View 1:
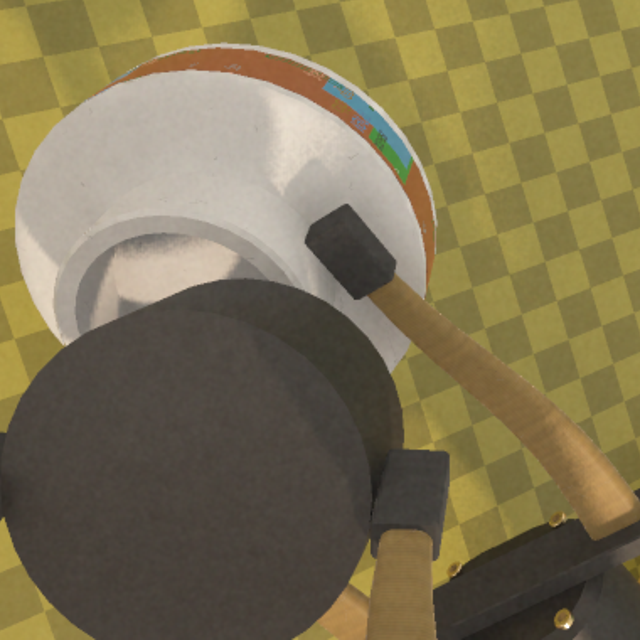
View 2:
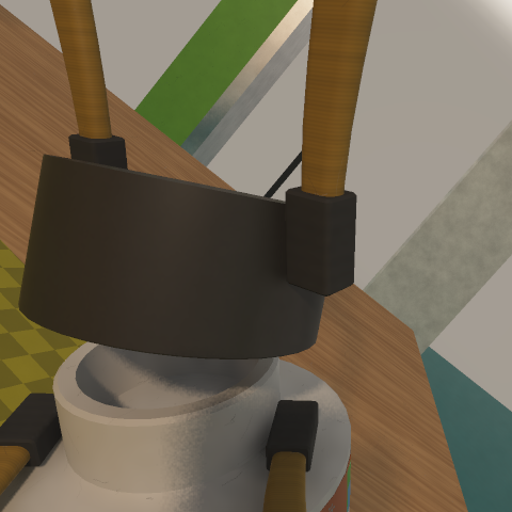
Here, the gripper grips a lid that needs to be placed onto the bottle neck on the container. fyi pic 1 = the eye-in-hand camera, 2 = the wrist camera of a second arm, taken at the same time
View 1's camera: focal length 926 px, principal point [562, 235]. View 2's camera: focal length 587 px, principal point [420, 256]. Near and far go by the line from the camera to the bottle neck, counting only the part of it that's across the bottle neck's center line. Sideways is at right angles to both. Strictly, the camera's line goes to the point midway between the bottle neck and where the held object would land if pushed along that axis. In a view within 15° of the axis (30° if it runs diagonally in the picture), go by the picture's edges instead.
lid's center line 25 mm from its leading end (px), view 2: [202, 199]
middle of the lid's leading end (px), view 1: [249, 431]
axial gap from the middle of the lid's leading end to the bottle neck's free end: 20 mm
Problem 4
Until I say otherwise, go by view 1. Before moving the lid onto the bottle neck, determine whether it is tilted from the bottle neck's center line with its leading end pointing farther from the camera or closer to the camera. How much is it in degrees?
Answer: farther, 16°
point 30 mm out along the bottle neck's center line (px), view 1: [120, 424]
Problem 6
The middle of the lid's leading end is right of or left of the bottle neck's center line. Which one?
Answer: right
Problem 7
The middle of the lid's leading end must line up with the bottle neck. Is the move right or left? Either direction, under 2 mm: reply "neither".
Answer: left
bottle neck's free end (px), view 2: [172, 358]
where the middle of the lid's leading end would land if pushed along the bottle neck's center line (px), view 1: [278, 368]
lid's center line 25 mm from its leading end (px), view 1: [193, 485]
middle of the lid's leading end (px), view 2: [181, 318]
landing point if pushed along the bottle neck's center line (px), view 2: [189, 399]
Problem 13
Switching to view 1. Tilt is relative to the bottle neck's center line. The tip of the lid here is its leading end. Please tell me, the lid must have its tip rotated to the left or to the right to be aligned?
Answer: To the left.
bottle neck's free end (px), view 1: [184, 328]
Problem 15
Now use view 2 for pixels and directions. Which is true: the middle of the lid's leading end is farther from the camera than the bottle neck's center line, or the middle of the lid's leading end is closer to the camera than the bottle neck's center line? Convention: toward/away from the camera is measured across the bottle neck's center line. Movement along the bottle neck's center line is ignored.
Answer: closer
